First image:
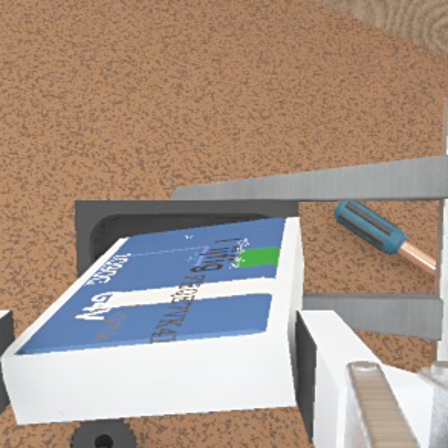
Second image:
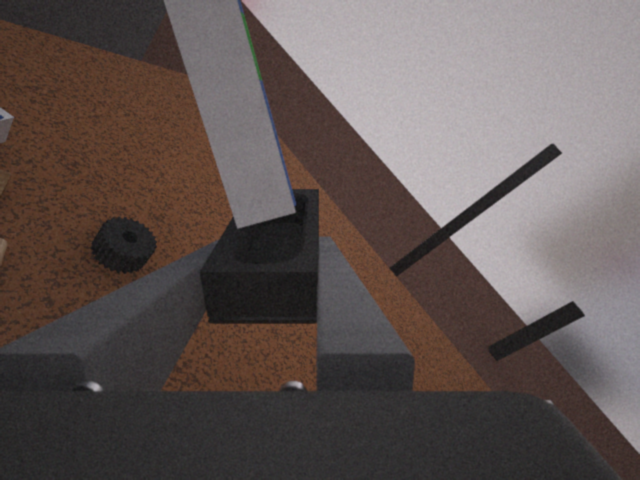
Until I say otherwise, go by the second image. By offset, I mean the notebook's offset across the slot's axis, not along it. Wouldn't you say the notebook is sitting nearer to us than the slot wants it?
Yes
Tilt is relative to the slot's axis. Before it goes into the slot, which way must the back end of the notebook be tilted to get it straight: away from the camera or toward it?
The back end must be tilted 13° toward the camera.
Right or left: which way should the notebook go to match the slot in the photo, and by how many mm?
Right, 2.0 mm
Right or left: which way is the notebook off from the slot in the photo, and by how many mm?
Left, 2.0 mm
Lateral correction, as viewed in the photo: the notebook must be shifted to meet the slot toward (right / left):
Right
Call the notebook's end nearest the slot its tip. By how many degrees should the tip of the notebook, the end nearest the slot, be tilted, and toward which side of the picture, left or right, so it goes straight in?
13° to the left
